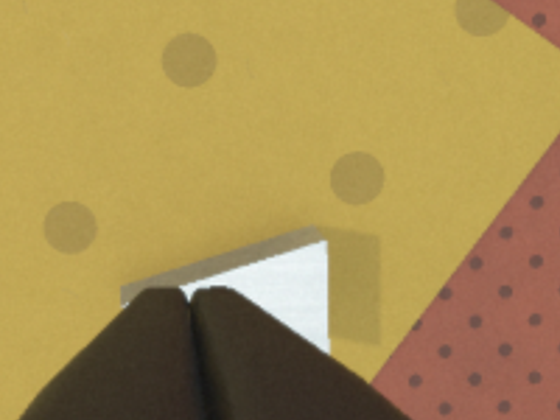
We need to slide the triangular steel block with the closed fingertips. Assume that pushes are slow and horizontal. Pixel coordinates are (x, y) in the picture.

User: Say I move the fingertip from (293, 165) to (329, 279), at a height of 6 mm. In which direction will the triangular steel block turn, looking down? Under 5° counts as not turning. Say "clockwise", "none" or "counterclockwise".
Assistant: clockwise
